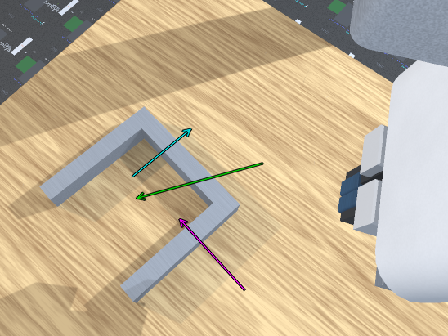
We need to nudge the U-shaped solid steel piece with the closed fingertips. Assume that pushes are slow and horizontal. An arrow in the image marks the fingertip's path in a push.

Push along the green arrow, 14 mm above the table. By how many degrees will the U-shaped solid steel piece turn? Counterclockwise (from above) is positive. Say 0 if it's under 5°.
-25
